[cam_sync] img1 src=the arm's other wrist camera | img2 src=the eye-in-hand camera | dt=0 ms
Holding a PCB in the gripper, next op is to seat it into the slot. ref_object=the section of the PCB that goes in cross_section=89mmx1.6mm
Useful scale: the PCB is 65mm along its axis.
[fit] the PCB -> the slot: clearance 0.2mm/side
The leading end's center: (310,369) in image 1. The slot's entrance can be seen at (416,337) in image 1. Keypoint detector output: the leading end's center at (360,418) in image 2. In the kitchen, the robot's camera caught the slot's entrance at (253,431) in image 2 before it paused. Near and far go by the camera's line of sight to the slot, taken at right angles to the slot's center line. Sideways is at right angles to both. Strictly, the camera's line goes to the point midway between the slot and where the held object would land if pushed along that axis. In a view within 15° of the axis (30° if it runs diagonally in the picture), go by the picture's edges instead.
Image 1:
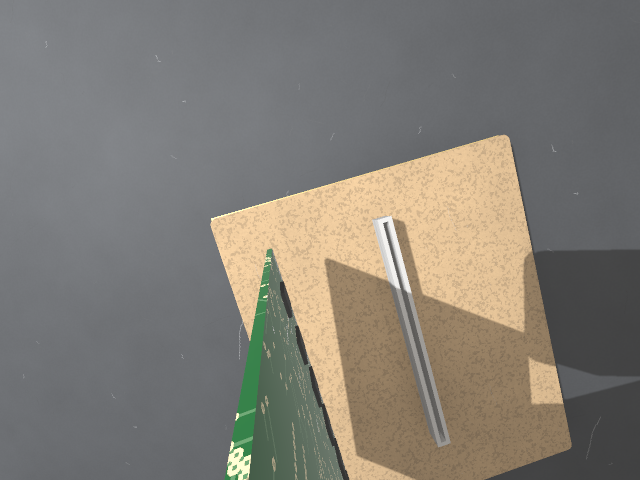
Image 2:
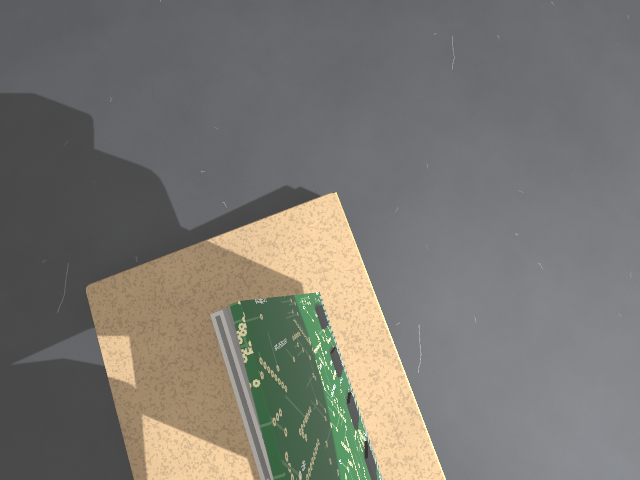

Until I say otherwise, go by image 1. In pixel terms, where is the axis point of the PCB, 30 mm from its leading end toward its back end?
(326,459)
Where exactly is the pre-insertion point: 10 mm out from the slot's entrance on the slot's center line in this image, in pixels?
(429,351)
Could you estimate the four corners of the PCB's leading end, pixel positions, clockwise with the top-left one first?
(269,256), (274,254), (342,460), (338,462)
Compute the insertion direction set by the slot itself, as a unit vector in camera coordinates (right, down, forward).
[-0.07, -0.09, 0.99]
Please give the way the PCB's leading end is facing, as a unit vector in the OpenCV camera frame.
[-0.16, -0.19, 0.97]
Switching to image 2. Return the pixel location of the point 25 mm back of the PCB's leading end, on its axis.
(358,468)
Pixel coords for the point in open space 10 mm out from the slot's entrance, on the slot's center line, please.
(243,451)
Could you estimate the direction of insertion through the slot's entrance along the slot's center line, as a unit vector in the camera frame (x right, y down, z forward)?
[0.08, 0.08, 0.99]
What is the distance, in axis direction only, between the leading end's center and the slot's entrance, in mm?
6 mm
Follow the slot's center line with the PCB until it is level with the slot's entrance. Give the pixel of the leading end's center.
(358,409)
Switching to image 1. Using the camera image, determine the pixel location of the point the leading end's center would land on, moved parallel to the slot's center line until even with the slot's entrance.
(309,360)
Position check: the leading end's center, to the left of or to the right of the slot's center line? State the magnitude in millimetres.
Left, 39 mm
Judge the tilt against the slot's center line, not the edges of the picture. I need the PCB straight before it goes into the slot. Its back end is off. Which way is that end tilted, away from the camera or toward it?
Away from the camera.
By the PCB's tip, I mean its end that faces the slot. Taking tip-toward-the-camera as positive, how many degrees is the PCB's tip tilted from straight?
7 degrees
